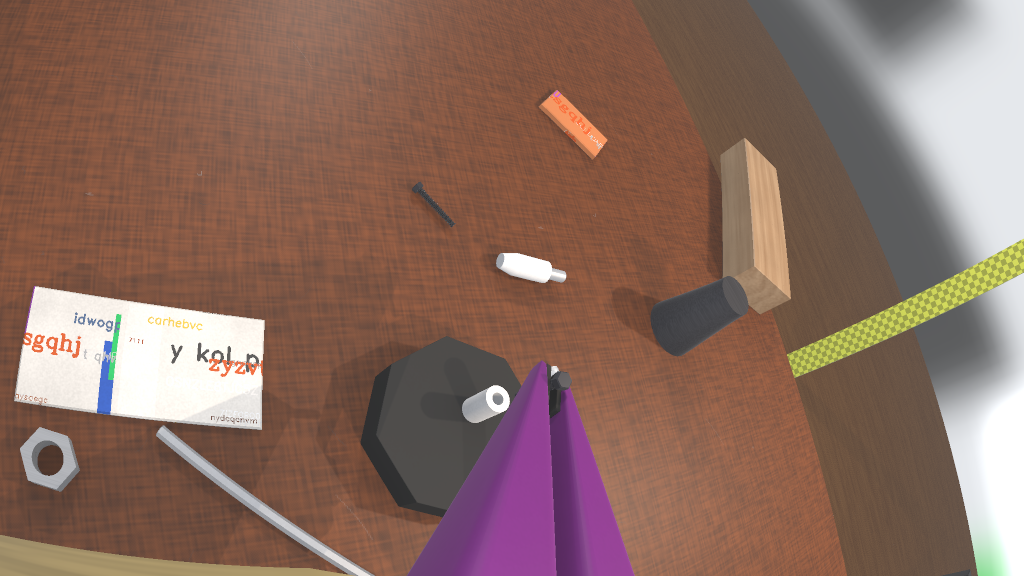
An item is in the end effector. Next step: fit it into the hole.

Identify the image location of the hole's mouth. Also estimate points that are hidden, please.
(497, 398)
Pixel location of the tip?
(518, 396)
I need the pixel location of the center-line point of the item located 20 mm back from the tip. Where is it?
(556, 383)
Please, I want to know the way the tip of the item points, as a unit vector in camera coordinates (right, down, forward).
[-0.50, 0.35, 0.79]
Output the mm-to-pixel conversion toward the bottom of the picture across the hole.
3.0
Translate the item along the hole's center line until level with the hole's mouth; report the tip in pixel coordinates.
(490, 409)
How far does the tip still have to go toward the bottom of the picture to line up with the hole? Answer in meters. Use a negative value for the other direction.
-0.002
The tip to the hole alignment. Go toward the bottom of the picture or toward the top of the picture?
Up
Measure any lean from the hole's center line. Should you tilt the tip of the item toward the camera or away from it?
toward
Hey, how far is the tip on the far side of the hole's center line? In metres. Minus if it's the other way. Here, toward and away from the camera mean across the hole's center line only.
-0.005
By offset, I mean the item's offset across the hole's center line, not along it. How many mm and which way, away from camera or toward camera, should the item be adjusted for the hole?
5 mm away from the camera.
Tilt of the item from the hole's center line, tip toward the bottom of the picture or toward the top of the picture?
Up
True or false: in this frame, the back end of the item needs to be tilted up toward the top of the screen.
True
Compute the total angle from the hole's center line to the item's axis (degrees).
5°
